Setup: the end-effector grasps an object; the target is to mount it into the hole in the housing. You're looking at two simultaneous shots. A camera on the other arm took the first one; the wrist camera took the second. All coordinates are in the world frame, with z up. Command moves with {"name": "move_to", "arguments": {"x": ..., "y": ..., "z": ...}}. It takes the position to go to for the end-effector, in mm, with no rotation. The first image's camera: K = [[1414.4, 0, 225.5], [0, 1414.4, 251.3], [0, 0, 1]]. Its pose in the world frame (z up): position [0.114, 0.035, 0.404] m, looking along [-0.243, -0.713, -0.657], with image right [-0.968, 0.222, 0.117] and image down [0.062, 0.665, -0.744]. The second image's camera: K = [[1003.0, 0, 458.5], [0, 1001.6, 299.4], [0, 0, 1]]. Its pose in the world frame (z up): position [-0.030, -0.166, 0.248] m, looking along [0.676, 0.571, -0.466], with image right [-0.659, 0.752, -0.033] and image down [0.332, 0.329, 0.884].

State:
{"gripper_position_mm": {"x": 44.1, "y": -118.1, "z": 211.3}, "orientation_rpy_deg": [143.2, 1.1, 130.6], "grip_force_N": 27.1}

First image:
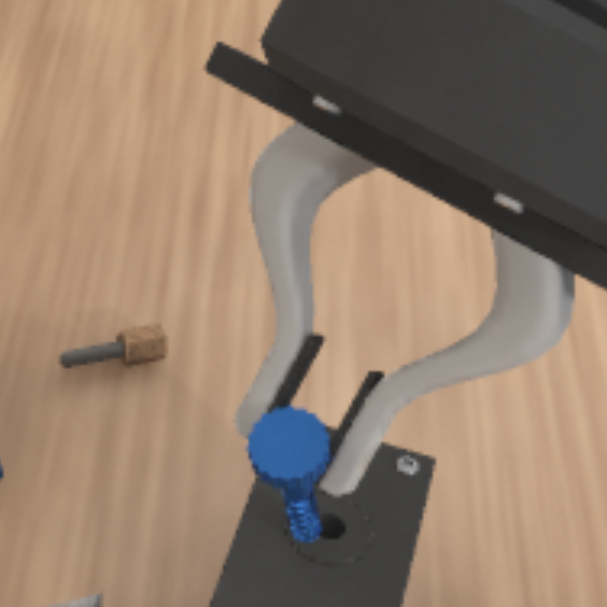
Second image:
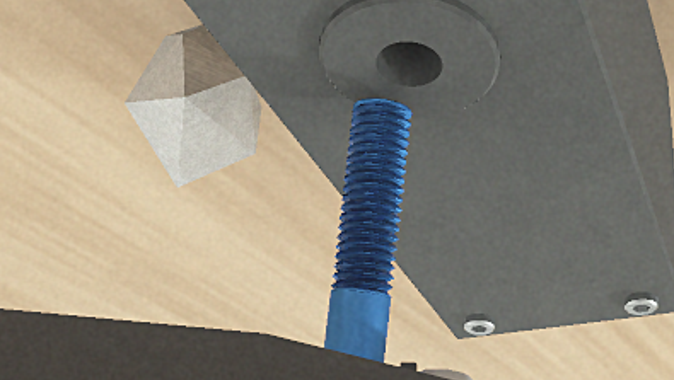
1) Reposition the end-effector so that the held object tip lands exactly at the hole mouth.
{"name": "move_to", "arguments": {"x": 38.8, "y": -119.1, "z": 209.8}}
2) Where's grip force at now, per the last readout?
27.1 N
